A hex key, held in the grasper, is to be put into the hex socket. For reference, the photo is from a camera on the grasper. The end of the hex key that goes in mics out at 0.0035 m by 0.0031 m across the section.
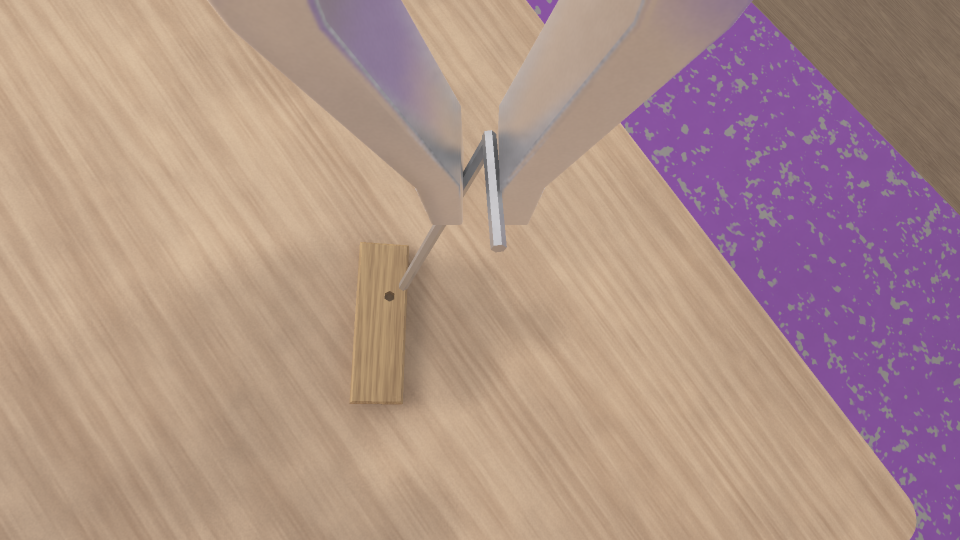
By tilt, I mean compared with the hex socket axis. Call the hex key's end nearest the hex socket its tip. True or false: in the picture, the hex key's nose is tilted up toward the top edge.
False

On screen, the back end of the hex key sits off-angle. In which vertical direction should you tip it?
Down

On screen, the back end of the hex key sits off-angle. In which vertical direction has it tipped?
Up

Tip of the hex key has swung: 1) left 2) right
1

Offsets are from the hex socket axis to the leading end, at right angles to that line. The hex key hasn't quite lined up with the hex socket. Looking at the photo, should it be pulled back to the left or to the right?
It should be pulled back to the left.

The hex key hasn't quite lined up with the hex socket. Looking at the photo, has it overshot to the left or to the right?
It has overshot to the right.
